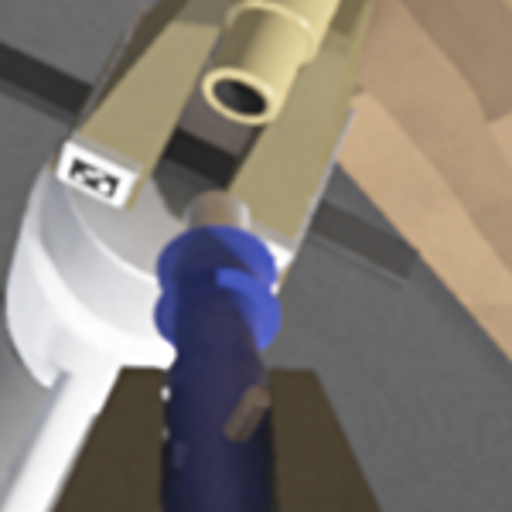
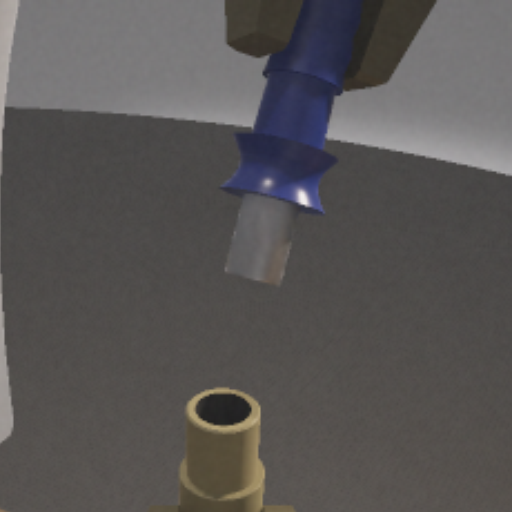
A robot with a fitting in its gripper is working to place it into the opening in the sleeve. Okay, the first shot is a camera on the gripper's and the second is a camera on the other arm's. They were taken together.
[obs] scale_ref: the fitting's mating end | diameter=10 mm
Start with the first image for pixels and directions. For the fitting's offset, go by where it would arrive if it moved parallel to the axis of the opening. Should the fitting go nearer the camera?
No

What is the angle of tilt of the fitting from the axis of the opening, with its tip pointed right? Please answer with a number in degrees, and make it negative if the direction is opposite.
-15

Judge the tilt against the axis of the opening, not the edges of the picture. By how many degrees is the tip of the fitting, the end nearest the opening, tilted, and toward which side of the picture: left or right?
15° to the left

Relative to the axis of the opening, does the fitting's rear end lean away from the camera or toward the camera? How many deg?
Toward, 26°

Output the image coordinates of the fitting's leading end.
[216, 214]

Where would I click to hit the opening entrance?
[239, 97]

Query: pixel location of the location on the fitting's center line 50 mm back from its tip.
[215, 455]

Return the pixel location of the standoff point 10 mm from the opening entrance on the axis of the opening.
[217, 142]

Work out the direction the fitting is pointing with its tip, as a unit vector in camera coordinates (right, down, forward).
[0.01, -0.74, 0.68]

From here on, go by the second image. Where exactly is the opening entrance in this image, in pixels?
[223, 408]

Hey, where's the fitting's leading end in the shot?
[252, 279]

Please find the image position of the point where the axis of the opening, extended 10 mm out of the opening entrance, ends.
[224, 363]

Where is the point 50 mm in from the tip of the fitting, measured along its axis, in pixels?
[320, 12]

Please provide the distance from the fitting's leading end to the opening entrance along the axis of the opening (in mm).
24.8 mm

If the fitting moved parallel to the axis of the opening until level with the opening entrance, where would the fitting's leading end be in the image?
[247, 395]

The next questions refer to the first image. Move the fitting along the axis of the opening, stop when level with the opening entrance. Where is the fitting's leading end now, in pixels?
[271, 97]

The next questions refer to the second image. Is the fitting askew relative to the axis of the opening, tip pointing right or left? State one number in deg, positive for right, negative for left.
-12

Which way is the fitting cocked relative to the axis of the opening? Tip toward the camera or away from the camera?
Toward

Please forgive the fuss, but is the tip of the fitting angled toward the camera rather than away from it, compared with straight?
Yes
